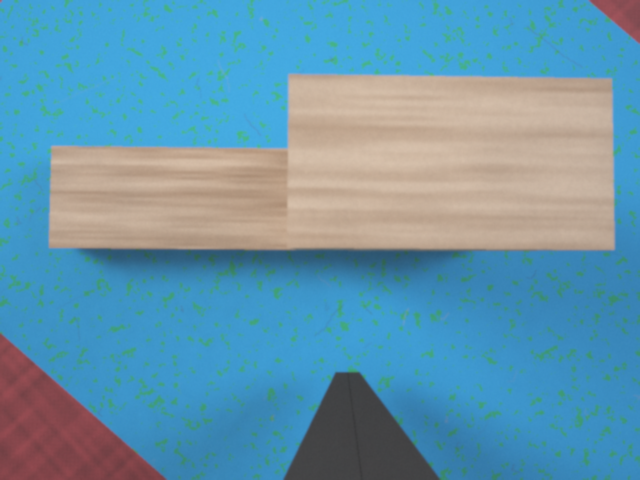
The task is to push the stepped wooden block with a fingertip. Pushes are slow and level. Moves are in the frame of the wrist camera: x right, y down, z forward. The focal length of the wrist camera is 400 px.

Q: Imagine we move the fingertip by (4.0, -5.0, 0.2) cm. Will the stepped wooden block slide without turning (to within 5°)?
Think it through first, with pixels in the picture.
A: The push goes from (346, 378) to (461, 233).
In the picture, it goes mostly up.
The center of mass is at (355, 192). Projected to the push's height, it's at (350, 199).
The push's line passes right of the center of mass.
Pushing up, right of the center of mass, turns it counterclockwise.
Answer: No
